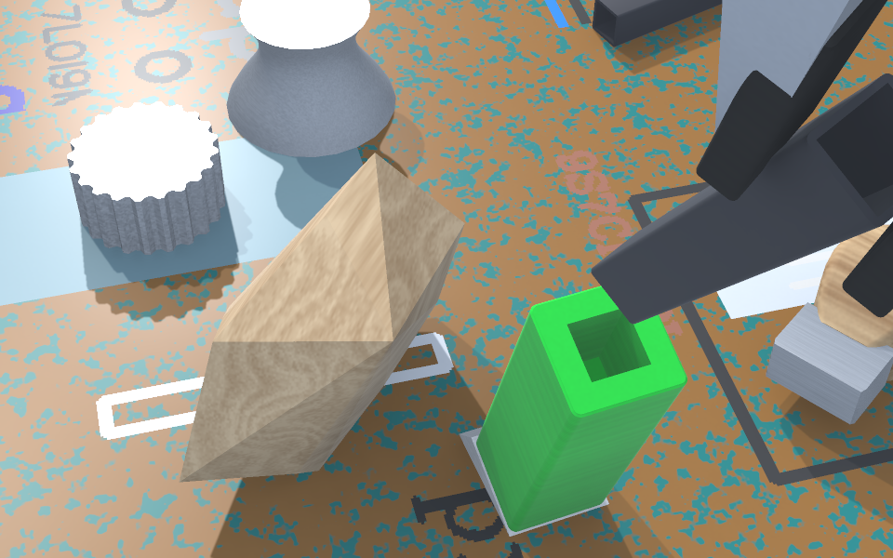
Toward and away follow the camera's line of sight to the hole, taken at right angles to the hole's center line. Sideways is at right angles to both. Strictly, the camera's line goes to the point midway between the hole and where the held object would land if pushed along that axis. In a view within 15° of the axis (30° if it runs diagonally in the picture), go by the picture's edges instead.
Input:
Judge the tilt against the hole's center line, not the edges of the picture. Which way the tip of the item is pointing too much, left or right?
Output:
It points too much to the left.
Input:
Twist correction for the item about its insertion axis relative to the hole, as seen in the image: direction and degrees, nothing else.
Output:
clockwise 21°
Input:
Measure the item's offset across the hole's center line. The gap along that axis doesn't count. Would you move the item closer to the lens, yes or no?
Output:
No
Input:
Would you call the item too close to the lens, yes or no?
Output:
Yes
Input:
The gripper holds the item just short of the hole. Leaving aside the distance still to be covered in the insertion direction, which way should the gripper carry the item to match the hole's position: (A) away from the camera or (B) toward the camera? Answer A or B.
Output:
A
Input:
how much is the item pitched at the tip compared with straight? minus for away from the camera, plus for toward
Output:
-17°
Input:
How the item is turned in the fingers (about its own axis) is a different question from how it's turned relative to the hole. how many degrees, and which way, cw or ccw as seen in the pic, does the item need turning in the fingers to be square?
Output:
10° ccw
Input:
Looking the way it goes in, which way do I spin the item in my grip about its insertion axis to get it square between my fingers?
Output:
Counterclockwise
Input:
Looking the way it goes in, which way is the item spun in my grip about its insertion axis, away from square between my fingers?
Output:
Clockwise
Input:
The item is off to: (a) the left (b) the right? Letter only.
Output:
a
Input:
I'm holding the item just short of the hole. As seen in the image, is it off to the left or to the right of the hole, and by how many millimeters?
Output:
To the left, 1 mm
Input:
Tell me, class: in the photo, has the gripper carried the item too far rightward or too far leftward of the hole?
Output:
It has carried it too far leftward.
